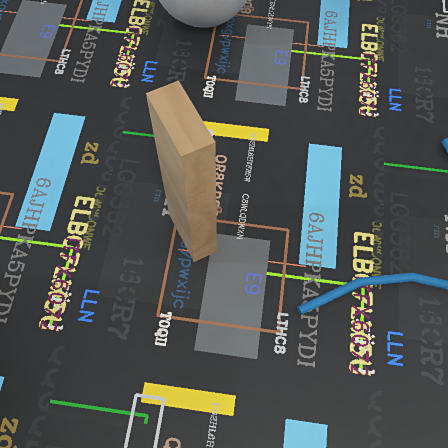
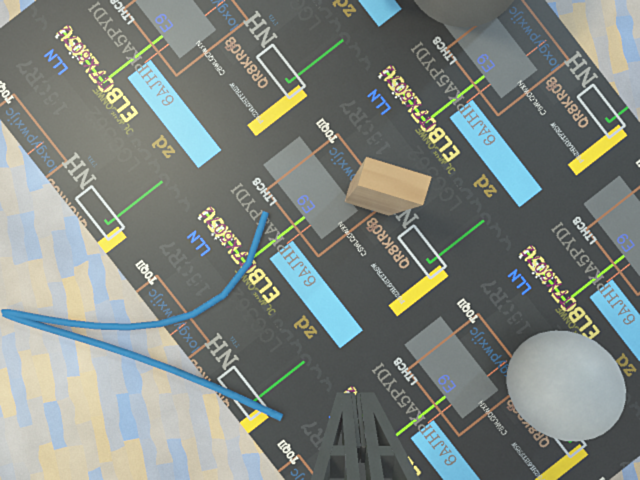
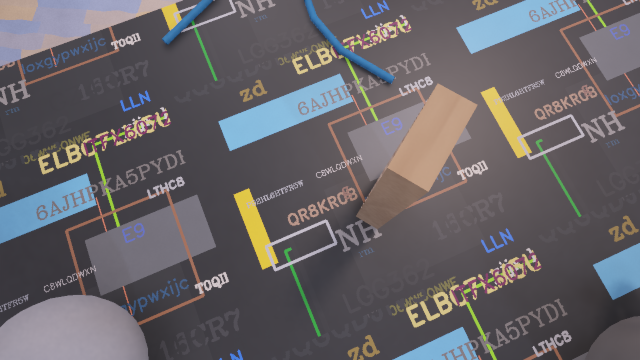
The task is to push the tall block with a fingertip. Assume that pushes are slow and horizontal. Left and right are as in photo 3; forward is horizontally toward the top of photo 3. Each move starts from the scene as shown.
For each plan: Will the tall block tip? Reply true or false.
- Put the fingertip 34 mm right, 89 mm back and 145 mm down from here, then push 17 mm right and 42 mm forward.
true
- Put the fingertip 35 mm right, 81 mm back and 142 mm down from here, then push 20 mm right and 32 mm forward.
true
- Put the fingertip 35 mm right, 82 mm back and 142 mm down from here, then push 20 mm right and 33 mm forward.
true
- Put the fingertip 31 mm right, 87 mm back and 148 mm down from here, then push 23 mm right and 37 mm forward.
true
